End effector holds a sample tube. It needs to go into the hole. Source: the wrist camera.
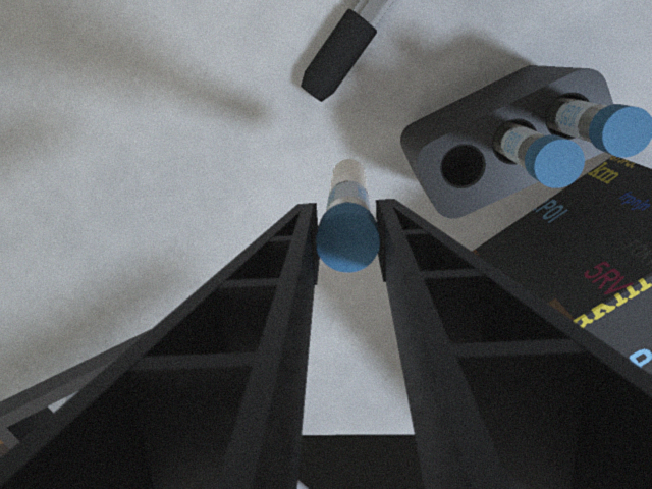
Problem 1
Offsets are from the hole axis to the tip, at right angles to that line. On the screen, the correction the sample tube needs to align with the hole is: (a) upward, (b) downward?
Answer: (a) upward
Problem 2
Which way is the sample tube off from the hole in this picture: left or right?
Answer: left
